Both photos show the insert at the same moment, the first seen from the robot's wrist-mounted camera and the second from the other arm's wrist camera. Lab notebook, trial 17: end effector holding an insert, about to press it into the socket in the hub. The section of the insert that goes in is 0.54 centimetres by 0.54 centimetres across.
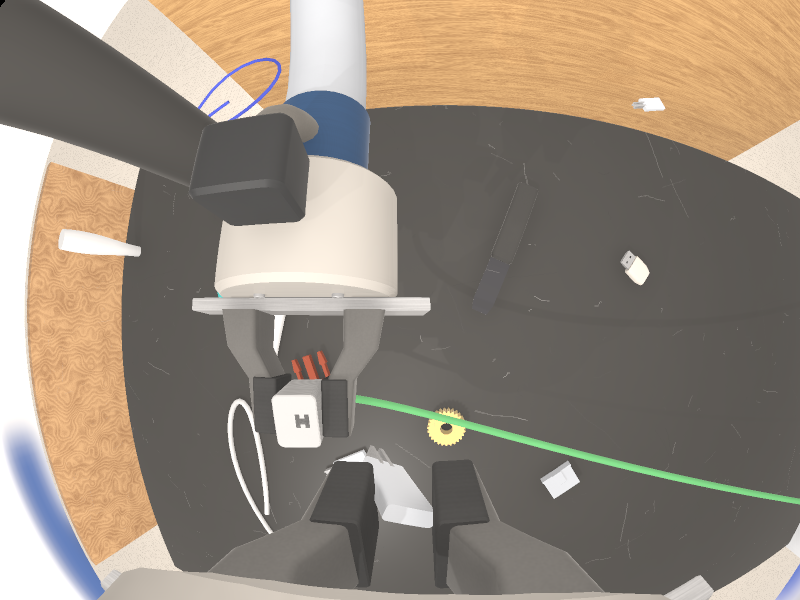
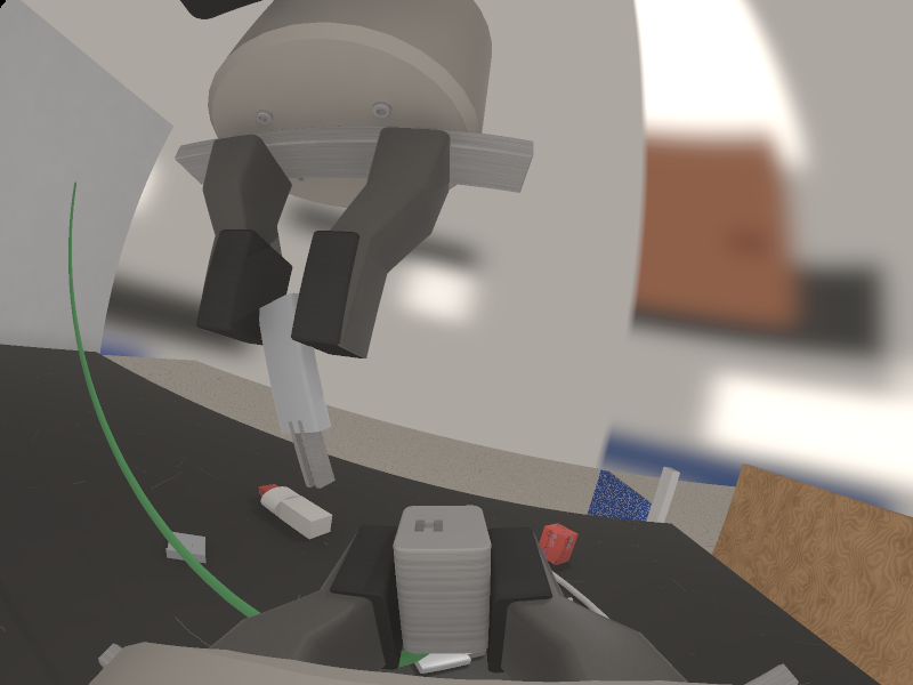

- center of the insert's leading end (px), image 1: [374, 452]
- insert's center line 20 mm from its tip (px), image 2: [299, 407]
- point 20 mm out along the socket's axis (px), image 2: [426, 434]
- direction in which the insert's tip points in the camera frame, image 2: [0.21, 0.98, 0.01]
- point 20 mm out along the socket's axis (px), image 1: [290, 441]
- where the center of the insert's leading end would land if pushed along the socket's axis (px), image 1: [374, 448]
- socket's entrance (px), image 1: [302, 421]
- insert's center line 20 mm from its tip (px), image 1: [386, 475]
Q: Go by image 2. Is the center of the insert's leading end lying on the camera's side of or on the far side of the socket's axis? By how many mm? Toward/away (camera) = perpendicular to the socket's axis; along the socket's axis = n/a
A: 19 mm to the far side
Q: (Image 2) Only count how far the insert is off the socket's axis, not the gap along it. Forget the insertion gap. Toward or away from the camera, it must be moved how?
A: Toward the camera
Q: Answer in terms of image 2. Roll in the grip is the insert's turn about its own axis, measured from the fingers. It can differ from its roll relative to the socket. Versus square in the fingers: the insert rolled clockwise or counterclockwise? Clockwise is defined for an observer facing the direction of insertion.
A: clockwise
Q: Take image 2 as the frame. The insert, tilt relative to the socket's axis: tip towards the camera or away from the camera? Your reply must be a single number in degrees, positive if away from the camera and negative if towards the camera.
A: 0
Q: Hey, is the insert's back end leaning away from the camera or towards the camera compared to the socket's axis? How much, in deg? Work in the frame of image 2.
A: 0°
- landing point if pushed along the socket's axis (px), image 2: [322, 499]
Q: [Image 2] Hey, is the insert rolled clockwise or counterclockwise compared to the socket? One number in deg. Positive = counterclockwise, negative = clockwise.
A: -27
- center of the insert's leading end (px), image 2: [320, 484]
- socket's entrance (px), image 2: [429, 525]
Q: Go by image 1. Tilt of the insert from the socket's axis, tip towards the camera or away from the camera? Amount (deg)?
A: 7° away
